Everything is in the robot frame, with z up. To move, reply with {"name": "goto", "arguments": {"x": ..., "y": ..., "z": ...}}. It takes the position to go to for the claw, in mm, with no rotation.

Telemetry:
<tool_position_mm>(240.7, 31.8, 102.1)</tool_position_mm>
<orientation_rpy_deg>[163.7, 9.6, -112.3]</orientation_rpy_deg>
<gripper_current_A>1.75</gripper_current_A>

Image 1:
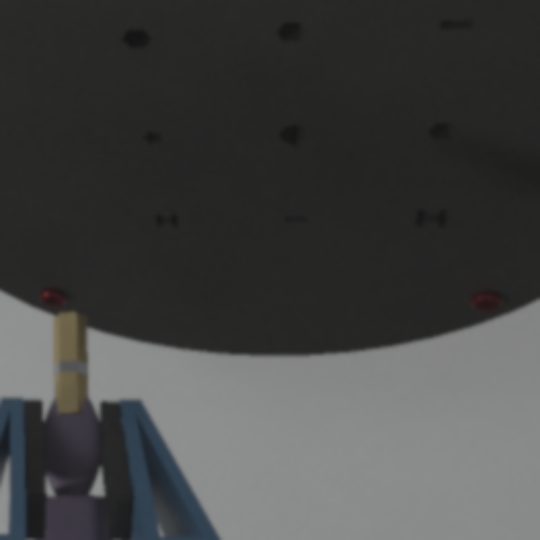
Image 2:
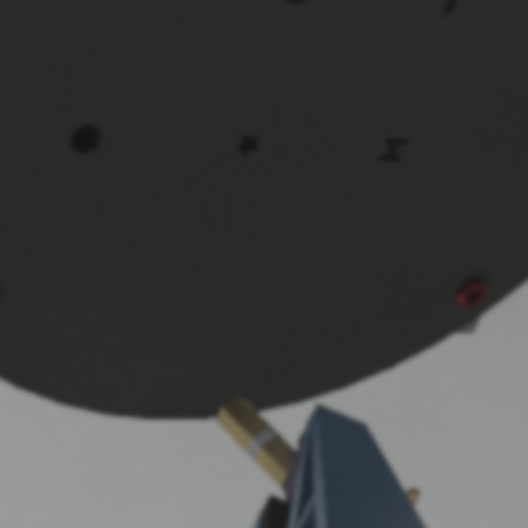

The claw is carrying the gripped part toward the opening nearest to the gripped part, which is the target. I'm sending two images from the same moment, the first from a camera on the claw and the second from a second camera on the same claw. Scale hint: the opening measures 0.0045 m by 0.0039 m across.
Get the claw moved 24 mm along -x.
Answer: {"name": "goto", "arguments": {"x": 216.7, "y": 31.8, "z": 102.1}}
